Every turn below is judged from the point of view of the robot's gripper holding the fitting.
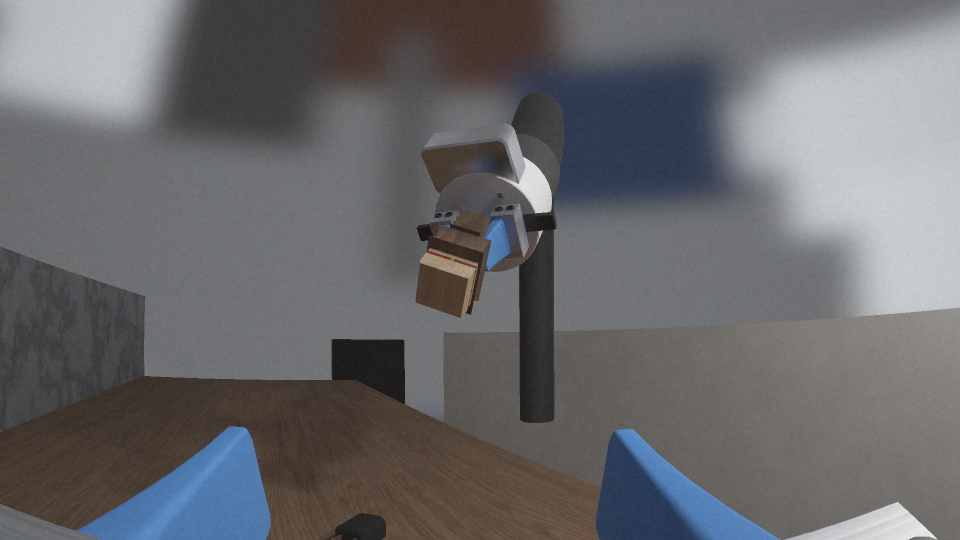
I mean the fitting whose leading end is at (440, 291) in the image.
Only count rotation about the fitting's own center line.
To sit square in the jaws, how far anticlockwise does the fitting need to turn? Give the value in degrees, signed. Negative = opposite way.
-24
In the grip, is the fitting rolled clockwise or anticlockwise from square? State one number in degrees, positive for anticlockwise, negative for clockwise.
+24
